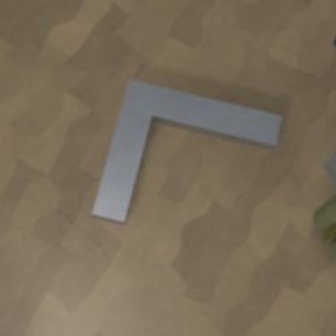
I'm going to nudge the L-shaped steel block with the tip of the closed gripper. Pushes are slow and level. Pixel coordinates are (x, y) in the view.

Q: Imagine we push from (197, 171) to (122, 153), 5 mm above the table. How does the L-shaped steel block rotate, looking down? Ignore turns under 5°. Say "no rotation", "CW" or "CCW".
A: CW
